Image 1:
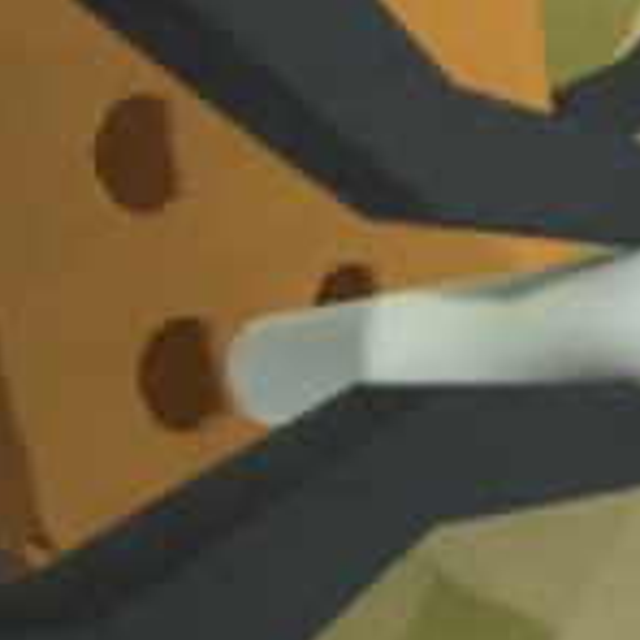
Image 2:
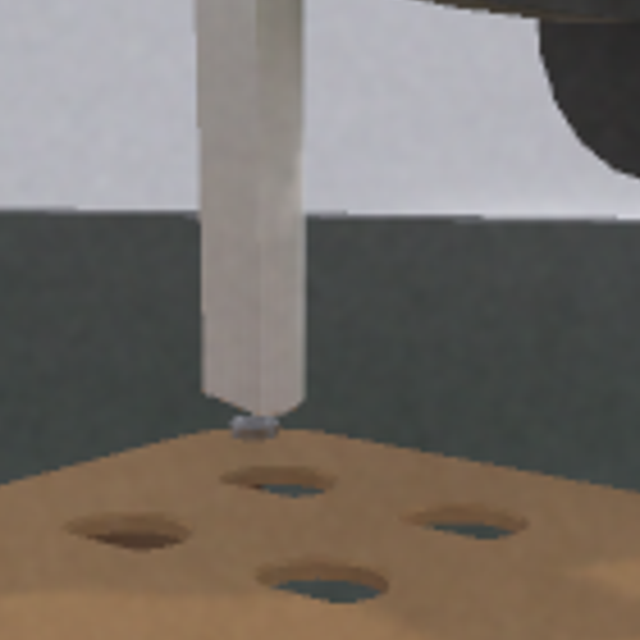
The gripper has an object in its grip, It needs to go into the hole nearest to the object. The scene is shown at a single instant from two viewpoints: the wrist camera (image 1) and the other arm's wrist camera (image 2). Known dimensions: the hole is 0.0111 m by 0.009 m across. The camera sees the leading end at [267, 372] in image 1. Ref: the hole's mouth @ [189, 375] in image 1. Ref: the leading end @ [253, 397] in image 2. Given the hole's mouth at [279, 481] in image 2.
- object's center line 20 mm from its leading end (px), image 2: [251, 196]
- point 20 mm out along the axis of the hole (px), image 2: [282, 278]
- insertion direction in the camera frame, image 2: [-0.02, 0.99, 0.14]
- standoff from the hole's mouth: 9.0 mm
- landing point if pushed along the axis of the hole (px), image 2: [253, 488]
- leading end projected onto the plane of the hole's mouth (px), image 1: [222, 365]
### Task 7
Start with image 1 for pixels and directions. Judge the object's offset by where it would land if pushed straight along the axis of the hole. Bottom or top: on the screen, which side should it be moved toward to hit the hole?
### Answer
bottom
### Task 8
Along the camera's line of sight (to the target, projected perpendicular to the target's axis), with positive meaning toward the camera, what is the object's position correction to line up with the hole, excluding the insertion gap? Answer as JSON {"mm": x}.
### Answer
{"mm": 3.6}
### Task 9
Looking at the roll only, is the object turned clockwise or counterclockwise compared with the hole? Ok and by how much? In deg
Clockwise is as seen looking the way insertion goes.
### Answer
7 degrees clockwise
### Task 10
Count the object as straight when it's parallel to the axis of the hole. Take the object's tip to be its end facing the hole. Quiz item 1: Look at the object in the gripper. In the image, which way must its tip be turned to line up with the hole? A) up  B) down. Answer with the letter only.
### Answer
A
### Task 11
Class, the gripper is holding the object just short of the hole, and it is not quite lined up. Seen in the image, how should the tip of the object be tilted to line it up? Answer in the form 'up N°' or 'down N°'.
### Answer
up 10°
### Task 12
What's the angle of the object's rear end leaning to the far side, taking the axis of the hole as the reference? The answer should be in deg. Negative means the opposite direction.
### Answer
6
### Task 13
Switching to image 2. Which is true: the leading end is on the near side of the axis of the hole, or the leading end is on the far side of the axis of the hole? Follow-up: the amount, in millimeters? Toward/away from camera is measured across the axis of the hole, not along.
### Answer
2.9 mm to the near side
